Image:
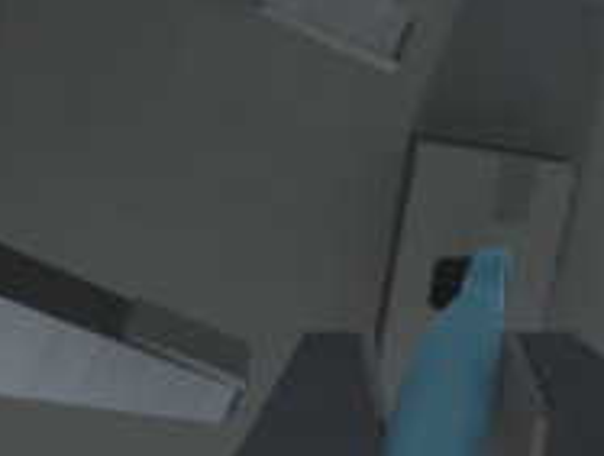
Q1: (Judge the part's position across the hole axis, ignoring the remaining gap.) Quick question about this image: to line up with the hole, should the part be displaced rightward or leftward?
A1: It should be displaced leftward.
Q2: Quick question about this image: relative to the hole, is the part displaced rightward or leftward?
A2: It's displaced rightward.
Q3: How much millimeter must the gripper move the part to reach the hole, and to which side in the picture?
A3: 4.6 mm to the left
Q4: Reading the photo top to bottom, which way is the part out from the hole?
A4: Toward the top
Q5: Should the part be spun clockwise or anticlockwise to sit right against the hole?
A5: clockwise
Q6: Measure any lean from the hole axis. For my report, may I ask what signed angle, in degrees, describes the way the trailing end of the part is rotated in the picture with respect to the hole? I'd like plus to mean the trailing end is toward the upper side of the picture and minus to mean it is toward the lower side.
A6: -3.6°
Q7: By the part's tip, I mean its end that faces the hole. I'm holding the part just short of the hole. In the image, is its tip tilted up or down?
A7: Up
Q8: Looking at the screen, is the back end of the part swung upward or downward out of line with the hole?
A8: downward
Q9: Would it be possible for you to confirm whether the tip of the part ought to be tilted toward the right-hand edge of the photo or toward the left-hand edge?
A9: It ought to be tilted toward the left-hand edge.
